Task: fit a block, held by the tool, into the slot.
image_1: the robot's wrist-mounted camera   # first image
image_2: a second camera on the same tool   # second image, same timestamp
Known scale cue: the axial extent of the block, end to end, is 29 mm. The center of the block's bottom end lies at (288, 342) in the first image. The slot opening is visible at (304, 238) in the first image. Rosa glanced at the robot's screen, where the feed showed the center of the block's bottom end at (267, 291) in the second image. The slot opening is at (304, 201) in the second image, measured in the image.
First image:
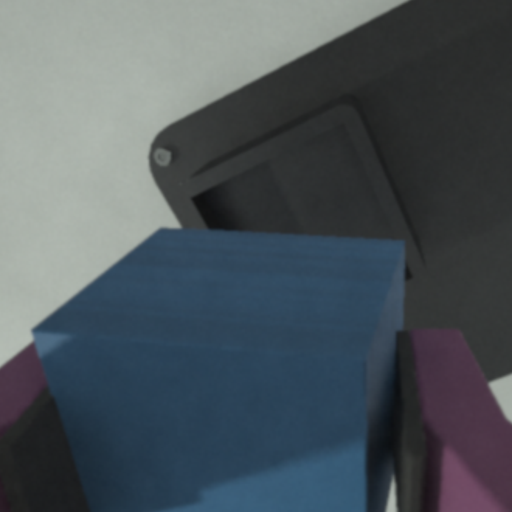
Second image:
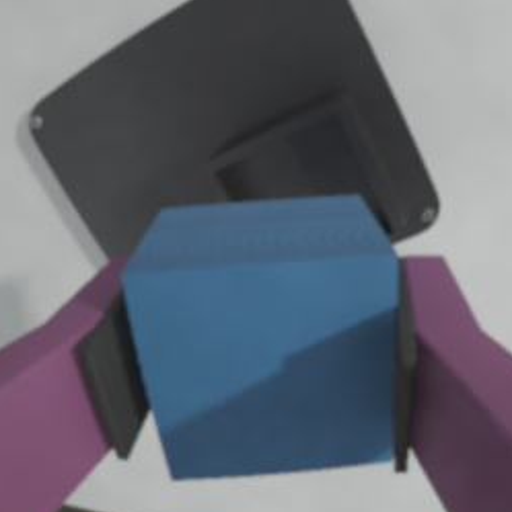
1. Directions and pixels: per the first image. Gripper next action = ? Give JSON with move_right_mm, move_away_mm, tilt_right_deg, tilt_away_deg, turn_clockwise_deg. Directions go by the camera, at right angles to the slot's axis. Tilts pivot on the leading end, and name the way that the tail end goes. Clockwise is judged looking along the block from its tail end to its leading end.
{"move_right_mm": -2.2, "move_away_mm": -0.4, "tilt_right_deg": 8, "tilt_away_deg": -8, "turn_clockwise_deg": -25}
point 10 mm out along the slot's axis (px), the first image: (300, 253)
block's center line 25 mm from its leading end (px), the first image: (226, 455)
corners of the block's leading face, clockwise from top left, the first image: (160, 226), (405, 240), (399, 444), (196, 422)
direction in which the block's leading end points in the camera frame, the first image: [0.18, -0.52, 0.84]
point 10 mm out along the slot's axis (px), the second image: (300, 216)
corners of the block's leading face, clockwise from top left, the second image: (162, 208), (358, 194), (360, 362), (189, 376)
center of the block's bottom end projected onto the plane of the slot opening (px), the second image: (296, 198)
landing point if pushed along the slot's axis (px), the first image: (313, 243)
